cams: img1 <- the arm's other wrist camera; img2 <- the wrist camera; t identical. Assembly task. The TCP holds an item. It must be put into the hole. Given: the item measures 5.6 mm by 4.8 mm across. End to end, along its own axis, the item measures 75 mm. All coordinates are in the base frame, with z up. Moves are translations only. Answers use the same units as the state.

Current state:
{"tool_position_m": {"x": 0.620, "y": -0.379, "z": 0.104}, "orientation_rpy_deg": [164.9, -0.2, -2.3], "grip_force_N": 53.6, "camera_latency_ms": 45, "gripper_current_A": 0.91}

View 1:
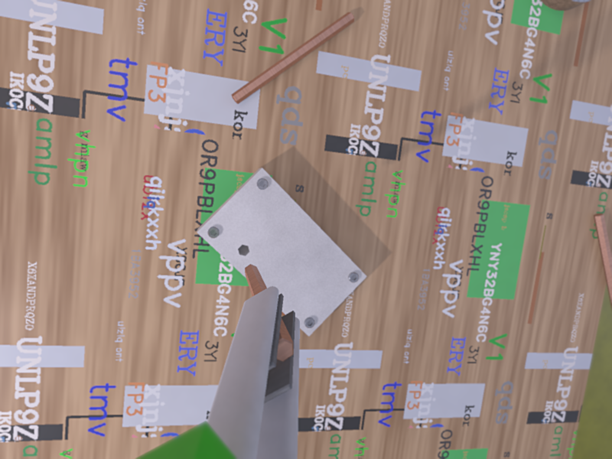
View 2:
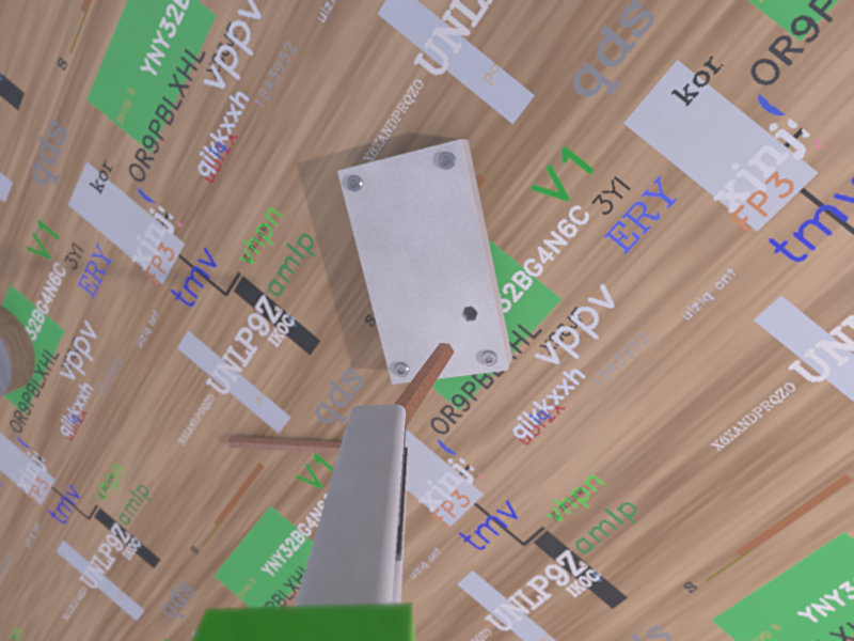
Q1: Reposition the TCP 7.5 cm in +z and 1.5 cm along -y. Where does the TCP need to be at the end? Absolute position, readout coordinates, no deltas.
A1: {"x": 0.620, "y": -0.394, "z": 0.179}
